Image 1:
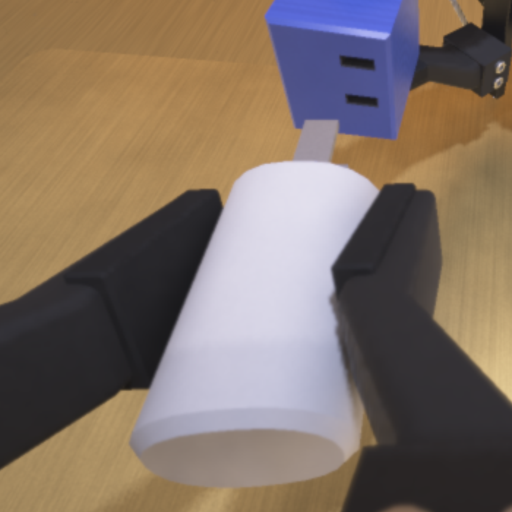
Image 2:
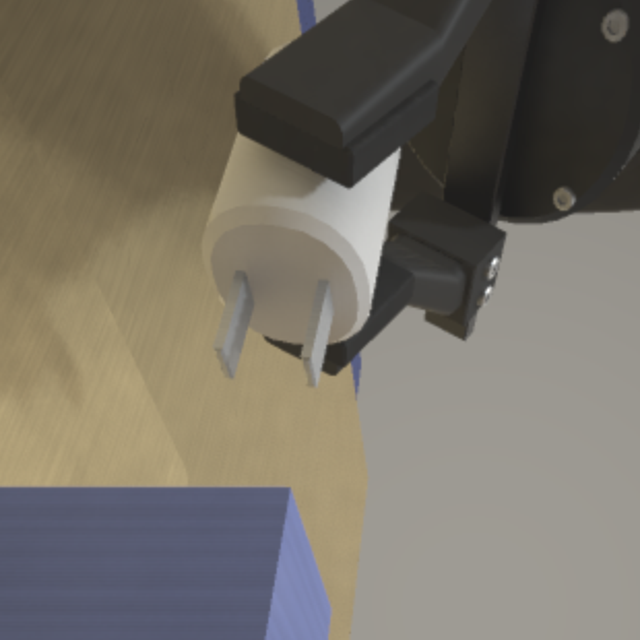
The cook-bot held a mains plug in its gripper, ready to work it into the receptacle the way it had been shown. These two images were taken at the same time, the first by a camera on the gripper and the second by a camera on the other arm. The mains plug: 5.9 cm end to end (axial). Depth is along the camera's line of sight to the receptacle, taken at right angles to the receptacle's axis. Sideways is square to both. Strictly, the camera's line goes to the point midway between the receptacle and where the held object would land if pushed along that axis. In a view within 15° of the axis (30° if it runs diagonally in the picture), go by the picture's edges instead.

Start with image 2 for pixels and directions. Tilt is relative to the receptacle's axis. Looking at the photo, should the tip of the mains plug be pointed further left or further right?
It should be pointed further right.
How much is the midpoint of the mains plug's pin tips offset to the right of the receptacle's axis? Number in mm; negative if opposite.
6
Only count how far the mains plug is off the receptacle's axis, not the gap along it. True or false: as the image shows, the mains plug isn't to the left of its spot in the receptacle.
True
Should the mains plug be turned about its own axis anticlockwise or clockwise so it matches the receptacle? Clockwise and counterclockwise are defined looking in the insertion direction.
clockwise
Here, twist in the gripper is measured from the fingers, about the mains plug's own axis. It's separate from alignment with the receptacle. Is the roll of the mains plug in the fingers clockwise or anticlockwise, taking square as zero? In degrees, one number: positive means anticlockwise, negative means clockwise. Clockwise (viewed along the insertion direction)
-7
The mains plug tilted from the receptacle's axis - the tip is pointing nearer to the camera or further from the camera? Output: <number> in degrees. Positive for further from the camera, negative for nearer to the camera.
8
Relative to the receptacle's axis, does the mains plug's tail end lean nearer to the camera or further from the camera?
nearer
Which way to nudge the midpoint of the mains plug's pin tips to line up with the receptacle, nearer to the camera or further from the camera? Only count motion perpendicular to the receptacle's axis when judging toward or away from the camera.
further
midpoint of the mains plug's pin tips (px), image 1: (328, 144)
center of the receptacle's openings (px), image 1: (359, 82)
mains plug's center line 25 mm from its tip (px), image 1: (304, 241)
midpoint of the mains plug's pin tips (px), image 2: (265, 369)
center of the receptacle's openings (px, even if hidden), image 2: (183, 522)
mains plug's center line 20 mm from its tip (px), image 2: (291, 272)
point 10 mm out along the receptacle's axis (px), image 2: (198, 463)
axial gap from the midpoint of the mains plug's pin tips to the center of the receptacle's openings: 28 mm
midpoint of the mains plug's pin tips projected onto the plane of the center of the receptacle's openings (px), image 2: (233, 519)
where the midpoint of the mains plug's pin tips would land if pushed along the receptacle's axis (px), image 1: (359, 62)
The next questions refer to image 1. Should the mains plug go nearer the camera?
No
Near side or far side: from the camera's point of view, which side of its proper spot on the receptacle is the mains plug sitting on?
Near side
